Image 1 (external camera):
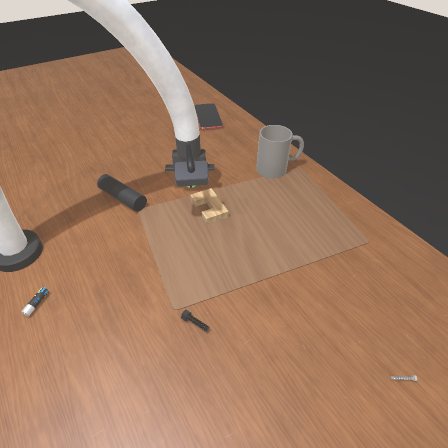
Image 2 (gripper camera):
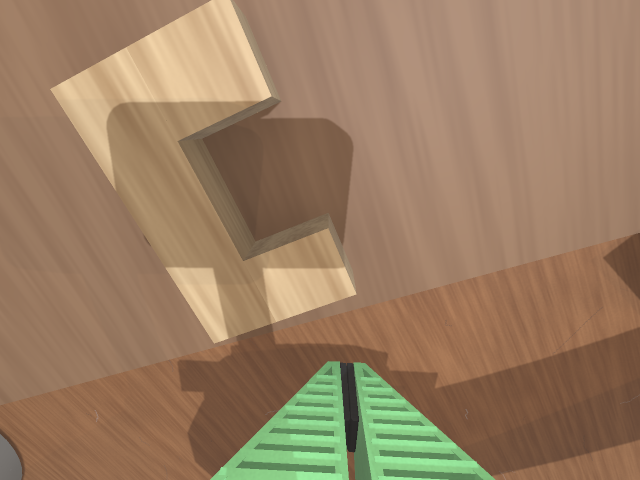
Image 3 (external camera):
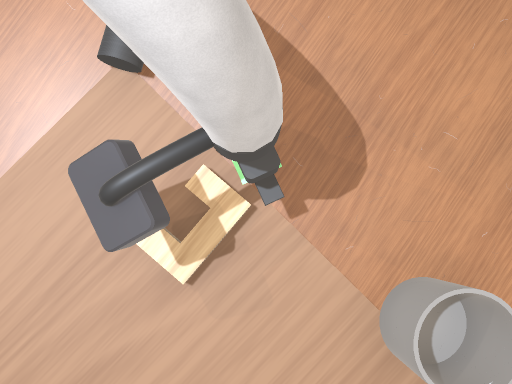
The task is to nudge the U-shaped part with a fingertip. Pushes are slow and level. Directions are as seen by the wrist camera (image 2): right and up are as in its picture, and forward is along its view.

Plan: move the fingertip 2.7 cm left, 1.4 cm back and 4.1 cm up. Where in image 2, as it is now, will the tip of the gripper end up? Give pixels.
(265, 270)

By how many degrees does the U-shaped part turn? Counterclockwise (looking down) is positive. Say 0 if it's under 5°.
0
